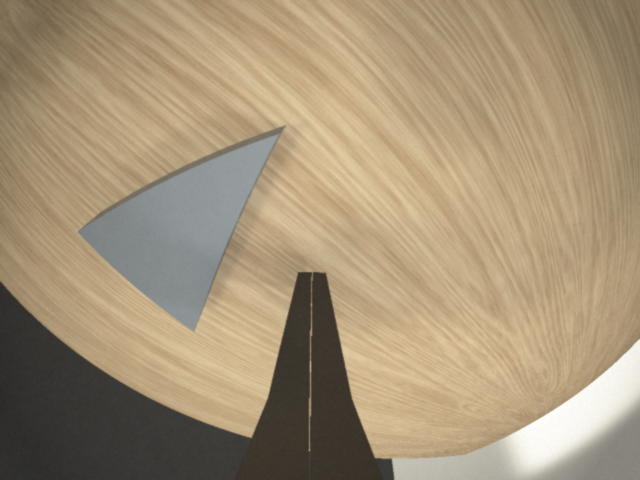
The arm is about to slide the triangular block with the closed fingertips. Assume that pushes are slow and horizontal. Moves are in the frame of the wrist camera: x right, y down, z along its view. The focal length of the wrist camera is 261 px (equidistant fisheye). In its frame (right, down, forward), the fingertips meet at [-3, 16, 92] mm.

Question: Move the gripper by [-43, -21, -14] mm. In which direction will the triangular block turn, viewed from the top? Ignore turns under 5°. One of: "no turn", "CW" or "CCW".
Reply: CCW

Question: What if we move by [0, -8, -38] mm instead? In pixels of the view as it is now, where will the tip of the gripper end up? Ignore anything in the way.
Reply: [306, 277]

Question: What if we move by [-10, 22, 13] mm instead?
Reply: [289, 331]
